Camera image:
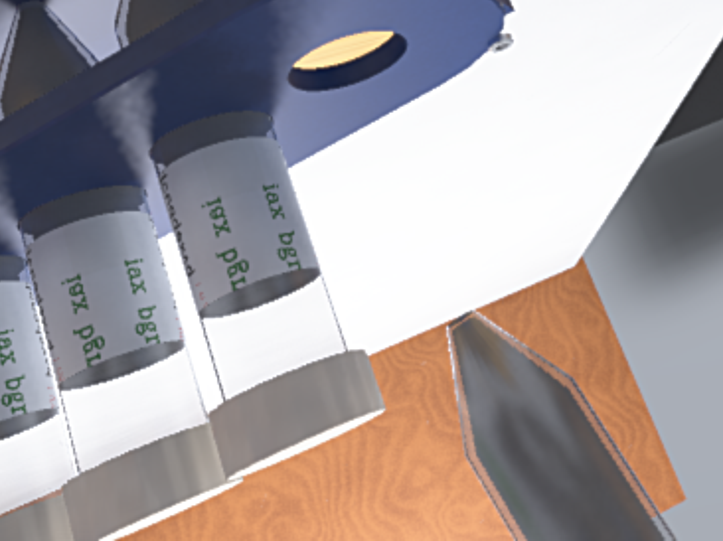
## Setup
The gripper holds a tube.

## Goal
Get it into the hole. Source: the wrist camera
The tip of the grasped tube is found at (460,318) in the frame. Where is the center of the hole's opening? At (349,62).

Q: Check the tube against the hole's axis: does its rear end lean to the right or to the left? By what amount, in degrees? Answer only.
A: Right, 10 deg
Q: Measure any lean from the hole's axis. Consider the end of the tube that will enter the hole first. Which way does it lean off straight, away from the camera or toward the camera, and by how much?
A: Away from the camera, 4°
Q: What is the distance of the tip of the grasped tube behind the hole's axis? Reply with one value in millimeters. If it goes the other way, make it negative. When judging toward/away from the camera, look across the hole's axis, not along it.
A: 4
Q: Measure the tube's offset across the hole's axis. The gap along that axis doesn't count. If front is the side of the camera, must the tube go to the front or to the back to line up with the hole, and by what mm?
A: To the front, 4 mm.
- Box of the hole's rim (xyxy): [287, 31, 407, 91]
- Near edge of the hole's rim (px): (340,38)
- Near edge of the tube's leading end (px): (459,316)
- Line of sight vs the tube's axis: 80 deg
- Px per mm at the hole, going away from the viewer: 3.0
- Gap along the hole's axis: 36 mm
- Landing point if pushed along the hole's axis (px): (365,69)
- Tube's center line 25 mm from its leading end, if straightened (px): (537,523)
